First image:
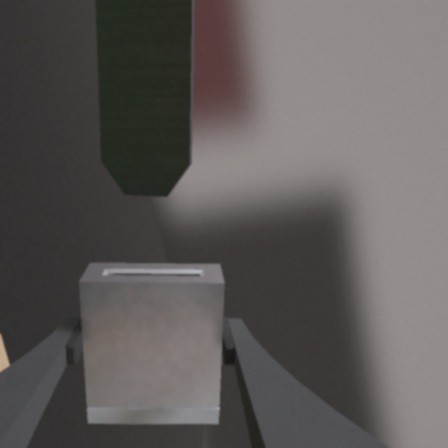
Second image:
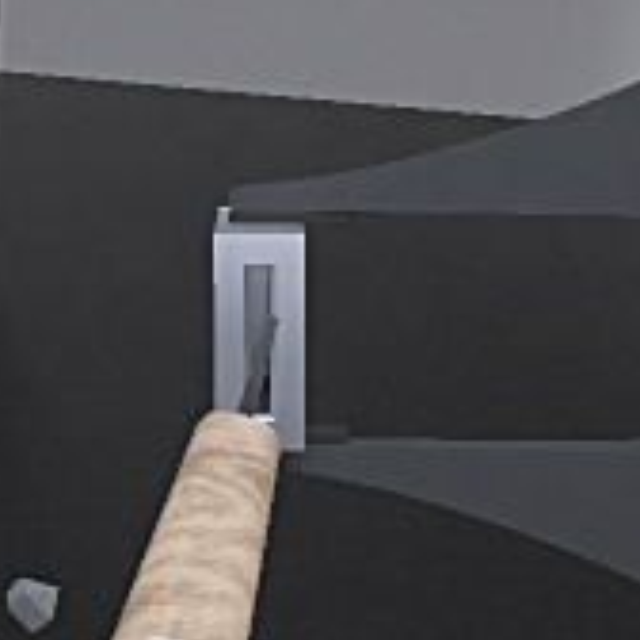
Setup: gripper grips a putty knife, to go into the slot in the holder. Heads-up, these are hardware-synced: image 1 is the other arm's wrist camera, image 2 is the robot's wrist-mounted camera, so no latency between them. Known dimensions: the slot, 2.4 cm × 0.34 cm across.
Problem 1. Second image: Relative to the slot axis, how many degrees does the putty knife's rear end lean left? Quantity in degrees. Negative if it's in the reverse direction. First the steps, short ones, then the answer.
Tip at (254, 378)
50 mm back along its center line: (232, 459)
If it were straight, that would be at (254, 459)
The difference has a component of 22.4 px left
At about 8.2 px/mm, that's 22.4 / 8.2 = 2.7 mm
Its rear end leans asin(2.7 / 50) = 3° that way, so its tip points right
So: 3
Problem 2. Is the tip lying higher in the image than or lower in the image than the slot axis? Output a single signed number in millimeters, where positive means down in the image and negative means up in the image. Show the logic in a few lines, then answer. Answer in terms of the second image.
Tip at (254, 378), slot at (259, 344)
Gap along the axis ≈ 19.5 mm
Pushed straight in, it lands at (255, 354)
Its miss has a component of 10.7 px down in the image
Scale that way ≈ 6.14 px/mm
Offset = 10.7 / 6.14 = 1.7 mm
So: 1.7
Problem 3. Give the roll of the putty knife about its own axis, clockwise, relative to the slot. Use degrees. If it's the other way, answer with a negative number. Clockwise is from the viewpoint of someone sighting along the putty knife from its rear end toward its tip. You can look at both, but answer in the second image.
16
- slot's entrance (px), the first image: (153, 272)
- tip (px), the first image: (146, 195)
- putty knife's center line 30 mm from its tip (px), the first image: (144, 63)
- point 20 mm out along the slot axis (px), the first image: (153, 194)
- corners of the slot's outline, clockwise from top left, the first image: (107, 269), (200, 270), (200, 275), (105, 274)
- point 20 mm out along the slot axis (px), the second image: (260, 367)
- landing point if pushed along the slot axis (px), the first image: (147, 271)
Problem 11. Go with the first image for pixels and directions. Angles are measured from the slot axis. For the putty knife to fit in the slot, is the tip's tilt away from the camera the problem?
No
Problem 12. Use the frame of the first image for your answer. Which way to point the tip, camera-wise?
Away from the camera.
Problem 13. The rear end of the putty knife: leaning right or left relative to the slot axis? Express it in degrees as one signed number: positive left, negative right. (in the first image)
0
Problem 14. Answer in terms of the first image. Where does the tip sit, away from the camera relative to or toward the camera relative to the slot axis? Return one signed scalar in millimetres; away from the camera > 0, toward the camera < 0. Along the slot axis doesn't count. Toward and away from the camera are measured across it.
0.9
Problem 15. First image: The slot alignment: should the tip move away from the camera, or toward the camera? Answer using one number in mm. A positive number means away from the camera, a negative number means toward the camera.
-0.9
